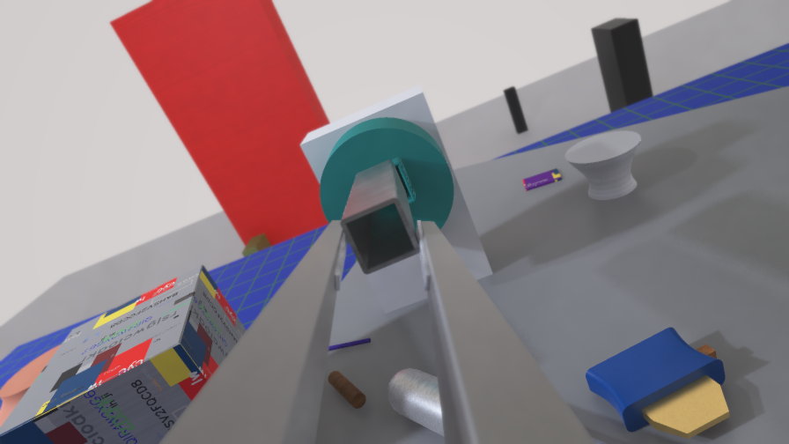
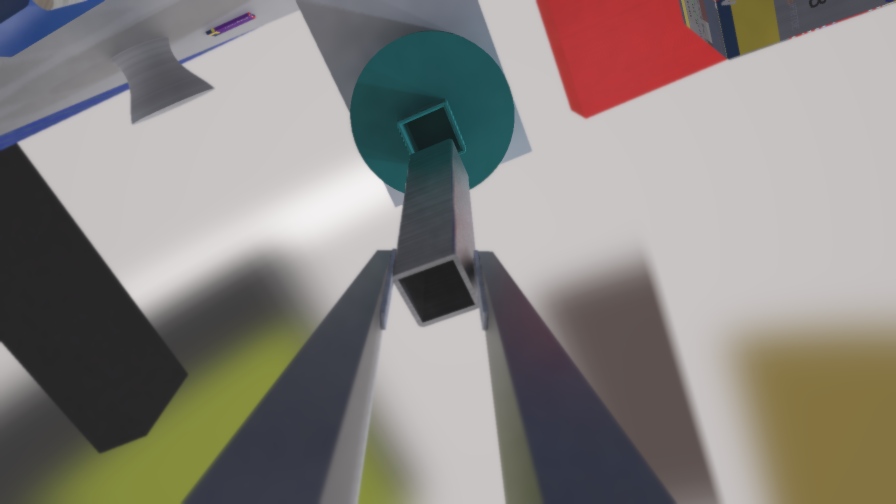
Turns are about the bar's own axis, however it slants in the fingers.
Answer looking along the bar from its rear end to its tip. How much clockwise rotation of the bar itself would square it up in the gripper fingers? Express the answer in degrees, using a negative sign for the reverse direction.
24
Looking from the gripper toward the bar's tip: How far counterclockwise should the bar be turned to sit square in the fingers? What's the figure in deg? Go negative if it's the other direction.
-24
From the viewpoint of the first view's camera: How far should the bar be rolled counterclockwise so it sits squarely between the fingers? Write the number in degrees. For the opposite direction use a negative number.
-24
